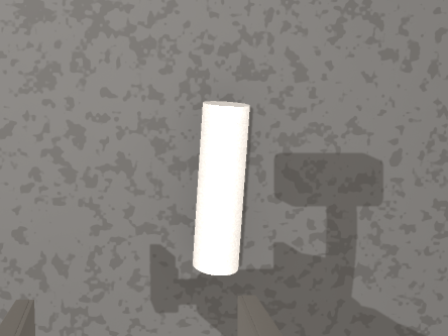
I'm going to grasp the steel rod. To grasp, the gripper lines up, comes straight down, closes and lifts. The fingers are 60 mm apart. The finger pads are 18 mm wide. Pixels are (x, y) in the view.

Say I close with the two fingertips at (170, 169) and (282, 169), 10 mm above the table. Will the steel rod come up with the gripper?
Yes
